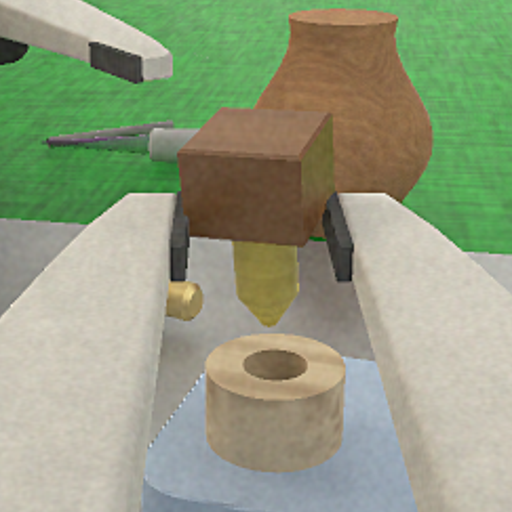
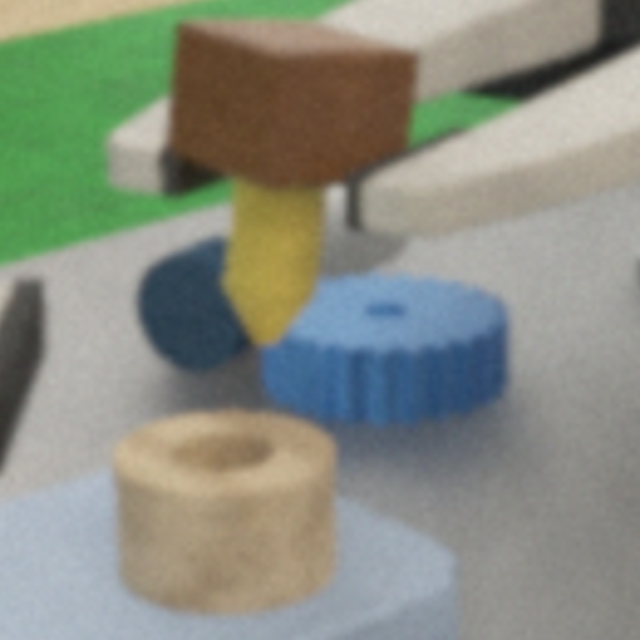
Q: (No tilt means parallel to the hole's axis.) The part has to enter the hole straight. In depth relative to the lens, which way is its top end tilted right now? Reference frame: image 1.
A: Toward the lens
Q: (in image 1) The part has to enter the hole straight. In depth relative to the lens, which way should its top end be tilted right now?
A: Away from the lens
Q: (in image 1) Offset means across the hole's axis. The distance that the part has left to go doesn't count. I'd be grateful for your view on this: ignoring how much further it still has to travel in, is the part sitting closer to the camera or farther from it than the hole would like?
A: closer
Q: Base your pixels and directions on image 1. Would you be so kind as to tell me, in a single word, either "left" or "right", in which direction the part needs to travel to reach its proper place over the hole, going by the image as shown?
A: right
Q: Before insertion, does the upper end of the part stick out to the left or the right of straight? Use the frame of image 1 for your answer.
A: left
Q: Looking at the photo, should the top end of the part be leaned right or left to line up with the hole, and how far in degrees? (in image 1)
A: Right, 4°
